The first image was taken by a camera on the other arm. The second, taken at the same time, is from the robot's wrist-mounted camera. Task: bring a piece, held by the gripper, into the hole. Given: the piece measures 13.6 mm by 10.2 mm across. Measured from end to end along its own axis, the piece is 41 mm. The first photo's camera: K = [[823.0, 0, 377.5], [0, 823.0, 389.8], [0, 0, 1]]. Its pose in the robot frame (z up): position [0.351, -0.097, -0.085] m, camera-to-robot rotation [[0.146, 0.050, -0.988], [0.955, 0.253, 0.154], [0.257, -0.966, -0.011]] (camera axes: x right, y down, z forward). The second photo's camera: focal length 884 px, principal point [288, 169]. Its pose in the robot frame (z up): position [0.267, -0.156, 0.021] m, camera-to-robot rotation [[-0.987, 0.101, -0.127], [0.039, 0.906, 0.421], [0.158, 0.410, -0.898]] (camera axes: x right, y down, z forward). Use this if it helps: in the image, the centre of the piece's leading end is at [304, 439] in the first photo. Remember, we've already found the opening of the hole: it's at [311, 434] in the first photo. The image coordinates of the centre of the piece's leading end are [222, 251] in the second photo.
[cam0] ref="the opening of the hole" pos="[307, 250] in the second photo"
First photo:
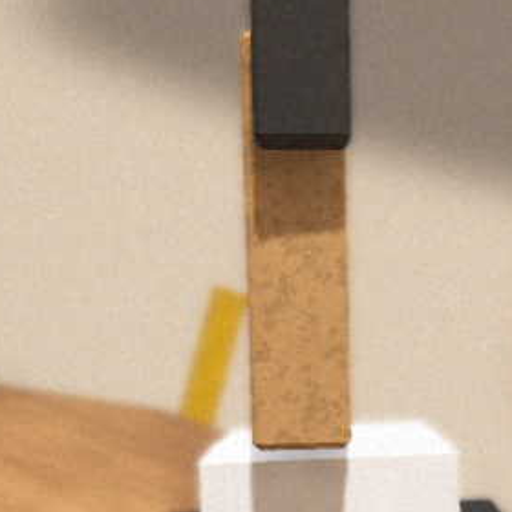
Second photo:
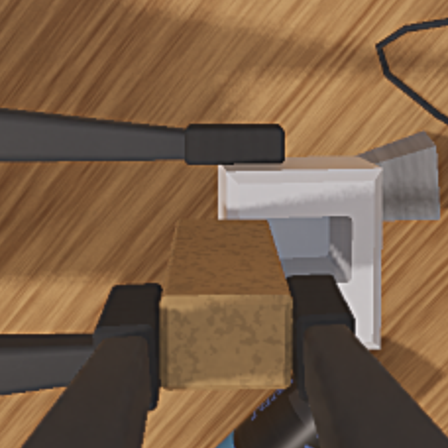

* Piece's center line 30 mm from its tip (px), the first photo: [297, 159]
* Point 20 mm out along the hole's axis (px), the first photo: [305, 274]
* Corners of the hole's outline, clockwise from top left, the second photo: [262, 218], [352, 215], [351, 282], [262, 286]
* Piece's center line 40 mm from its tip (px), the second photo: [226, 341]
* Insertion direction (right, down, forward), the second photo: [-0.15, -0.13, 0.98]
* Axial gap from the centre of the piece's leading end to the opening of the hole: 0.06 cm
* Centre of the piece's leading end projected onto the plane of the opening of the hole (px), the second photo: [222, 250]
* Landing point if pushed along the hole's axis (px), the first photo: [304, 445]
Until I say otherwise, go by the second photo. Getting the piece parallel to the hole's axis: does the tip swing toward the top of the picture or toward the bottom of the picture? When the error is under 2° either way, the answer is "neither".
neither
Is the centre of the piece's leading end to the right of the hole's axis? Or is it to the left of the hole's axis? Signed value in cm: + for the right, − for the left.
-1.30
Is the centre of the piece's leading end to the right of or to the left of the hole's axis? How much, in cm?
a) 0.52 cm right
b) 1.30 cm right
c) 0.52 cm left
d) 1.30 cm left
d
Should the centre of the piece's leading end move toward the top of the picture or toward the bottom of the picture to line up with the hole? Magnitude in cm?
Down, 0.05 cm
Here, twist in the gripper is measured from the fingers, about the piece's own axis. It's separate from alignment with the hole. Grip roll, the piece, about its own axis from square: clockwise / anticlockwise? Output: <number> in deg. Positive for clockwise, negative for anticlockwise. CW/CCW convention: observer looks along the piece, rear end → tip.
3
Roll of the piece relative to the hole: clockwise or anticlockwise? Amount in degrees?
Clockwise, 1°
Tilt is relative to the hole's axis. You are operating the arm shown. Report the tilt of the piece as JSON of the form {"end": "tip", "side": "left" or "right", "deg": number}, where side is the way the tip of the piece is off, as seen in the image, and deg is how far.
{"end": "tip", "side": "right", "deg": 4}
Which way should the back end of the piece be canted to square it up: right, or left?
It should be canted right.
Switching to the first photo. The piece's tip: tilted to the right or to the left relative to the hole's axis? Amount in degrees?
Left, 1°
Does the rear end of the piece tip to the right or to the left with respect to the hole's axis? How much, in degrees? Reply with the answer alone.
Right, 1°
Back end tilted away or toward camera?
toward
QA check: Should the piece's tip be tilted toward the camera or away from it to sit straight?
The tip should be tilted 4° toward the camera.
